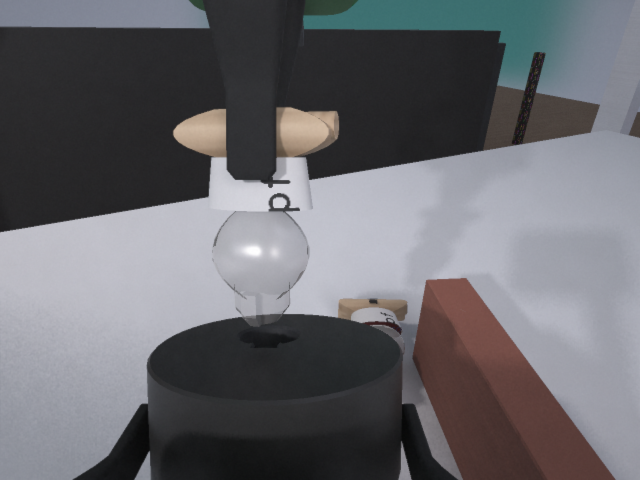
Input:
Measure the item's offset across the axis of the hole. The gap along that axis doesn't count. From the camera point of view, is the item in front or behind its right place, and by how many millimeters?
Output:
In front, 5.7 mm

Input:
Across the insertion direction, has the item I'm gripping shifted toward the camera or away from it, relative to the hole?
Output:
It has shifted toward the camera.

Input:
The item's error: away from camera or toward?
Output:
Toward the camera.

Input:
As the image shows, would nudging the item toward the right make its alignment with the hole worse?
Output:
No

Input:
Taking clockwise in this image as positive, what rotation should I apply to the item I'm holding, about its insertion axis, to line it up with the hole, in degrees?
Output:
-13°

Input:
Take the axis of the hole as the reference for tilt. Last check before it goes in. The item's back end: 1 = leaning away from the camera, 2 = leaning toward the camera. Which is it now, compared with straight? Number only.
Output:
2
